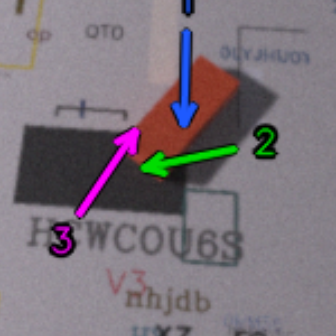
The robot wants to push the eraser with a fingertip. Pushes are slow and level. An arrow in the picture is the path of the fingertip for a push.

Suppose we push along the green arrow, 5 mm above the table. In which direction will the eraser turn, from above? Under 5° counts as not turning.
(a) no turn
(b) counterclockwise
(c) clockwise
c
